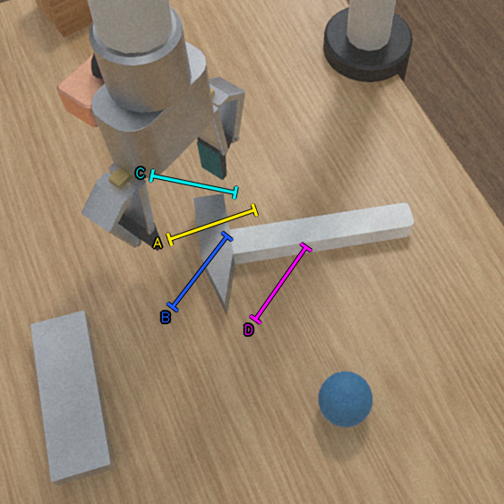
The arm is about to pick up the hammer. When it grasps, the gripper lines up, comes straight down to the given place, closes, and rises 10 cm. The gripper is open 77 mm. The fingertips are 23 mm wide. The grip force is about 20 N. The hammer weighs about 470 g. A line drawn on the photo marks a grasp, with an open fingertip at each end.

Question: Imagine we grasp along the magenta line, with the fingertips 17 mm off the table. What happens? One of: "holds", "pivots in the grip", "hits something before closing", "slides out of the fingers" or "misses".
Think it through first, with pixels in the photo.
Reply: Open fingertips: (255, 319) and (305, 247)
Way in: a finger hits the hammer at (295, 238).
Answer: hits something before closing
